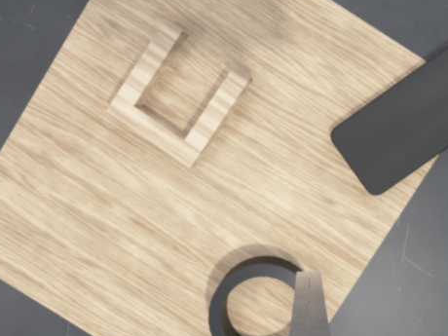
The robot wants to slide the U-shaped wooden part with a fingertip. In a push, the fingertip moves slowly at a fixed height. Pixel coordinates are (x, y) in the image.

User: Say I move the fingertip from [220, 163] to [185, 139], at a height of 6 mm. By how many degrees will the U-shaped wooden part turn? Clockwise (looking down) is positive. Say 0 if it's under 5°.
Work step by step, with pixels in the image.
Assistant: In the image, it goes mostly left.
The center of mass is at [175, 103].
The push's line passes below the center of mass.
Pushing left, below the center of mass, turns it clockwise.
Answer: 11
